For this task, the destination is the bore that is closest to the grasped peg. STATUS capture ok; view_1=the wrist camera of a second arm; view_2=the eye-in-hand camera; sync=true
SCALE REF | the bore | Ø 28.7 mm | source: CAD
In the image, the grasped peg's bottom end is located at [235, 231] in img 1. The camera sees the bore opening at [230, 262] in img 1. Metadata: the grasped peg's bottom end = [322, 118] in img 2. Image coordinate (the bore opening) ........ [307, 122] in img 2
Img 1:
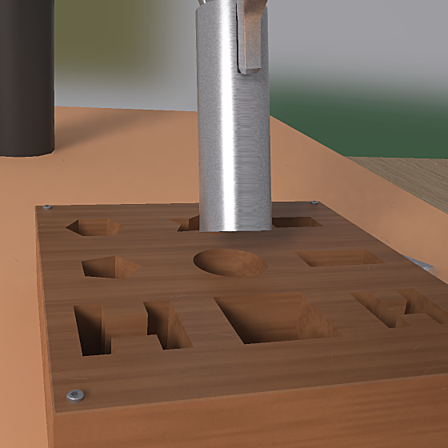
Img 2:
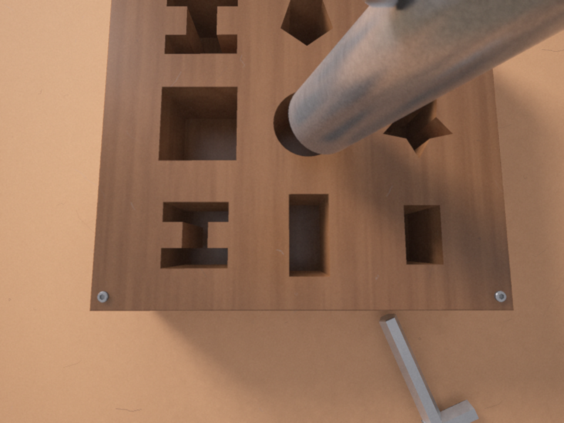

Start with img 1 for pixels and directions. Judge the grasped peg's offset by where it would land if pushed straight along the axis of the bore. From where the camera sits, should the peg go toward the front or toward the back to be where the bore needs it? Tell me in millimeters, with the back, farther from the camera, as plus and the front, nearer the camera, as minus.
-5 mm

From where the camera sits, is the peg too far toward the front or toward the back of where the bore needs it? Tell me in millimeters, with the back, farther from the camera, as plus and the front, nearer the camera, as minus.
+5 mm

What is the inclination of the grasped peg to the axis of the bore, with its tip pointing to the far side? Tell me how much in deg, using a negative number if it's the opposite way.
-19

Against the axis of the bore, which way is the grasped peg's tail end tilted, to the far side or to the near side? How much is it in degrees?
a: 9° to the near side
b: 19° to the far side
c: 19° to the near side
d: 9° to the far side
b
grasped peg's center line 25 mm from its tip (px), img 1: [234, 166]
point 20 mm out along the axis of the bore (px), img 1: [234, 212]
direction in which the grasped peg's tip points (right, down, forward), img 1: [0.02, 1.00, 0.00]
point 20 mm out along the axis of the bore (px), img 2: [312, 100]
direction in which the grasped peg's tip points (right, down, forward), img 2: [-0.35, 0.10, 0.93]
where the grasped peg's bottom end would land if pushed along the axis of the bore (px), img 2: [319, 129]
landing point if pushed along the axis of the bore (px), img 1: [233, 257]
